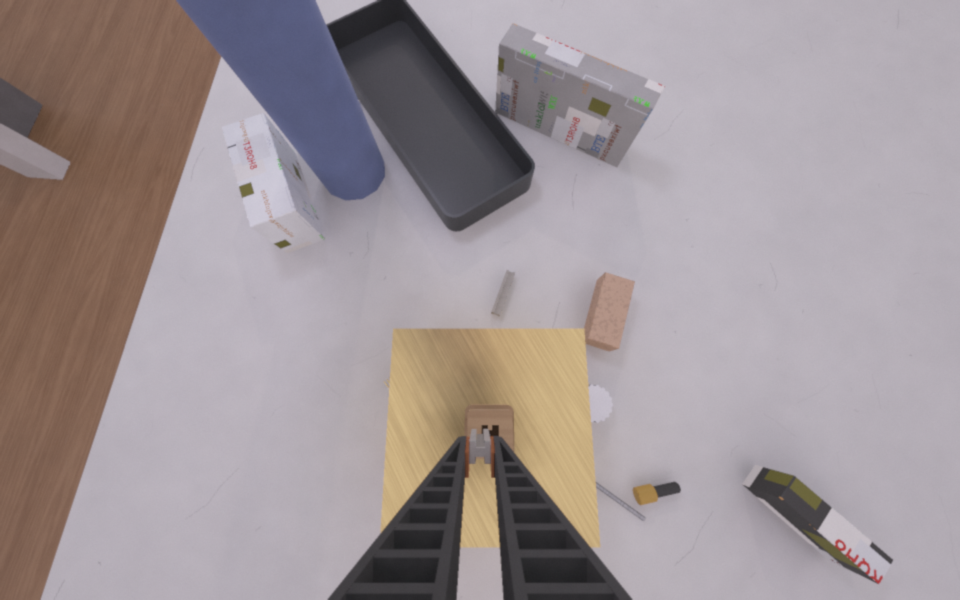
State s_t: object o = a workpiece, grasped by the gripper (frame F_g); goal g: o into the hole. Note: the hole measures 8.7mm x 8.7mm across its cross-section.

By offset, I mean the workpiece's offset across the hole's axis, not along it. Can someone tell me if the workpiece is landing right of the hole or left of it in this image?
It's landing left of it.
